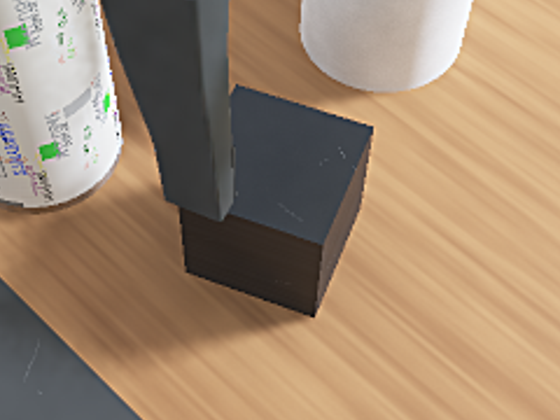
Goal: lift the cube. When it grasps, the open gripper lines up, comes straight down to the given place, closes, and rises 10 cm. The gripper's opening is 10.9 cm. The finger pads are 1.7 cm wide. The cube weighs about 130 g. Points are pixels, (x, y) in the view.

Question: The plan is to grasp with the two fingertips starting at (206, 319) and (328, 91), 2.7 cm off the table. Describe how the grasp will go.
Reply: It's held firmly, and lifts cleanly.
